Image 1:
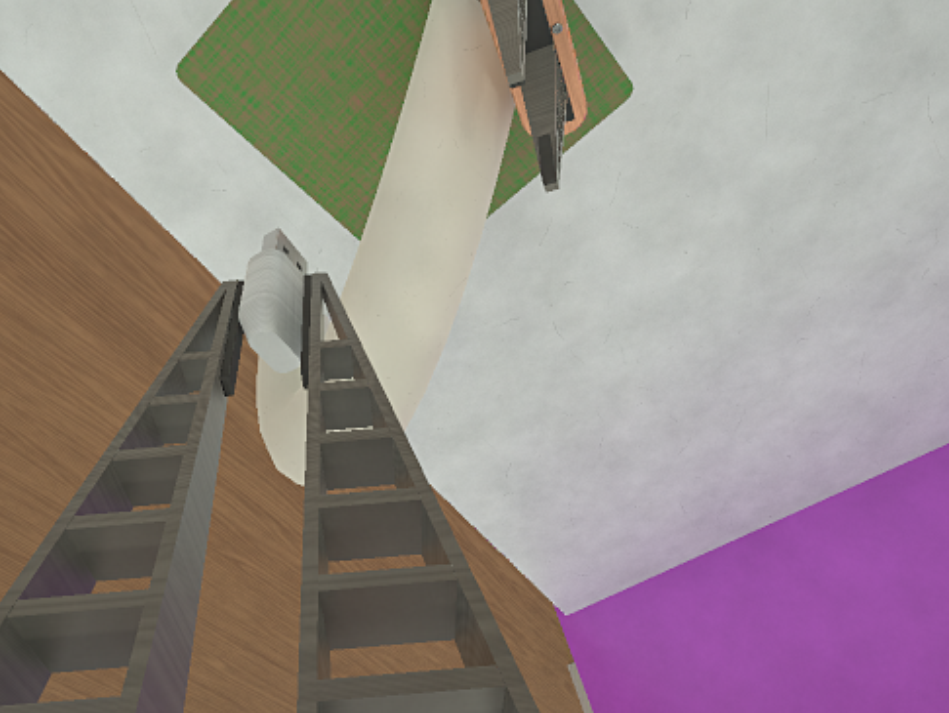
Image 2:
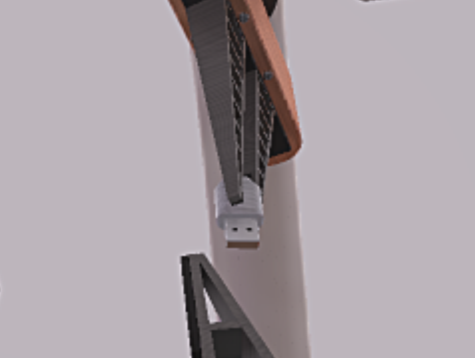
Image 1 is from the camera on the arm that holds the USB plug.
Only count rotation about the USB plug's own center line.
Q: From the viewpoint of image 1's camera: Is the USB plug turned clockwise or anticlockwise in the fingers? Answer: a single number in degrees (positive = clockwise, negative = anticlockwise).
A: -28

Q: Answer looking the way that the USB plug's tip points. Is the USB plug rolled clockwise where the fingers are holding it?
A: No

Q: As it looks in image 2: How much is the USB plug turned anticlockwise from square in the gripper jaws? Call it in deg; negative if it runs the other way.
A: -28

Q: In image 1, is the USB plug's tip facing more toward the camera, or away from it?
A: Away
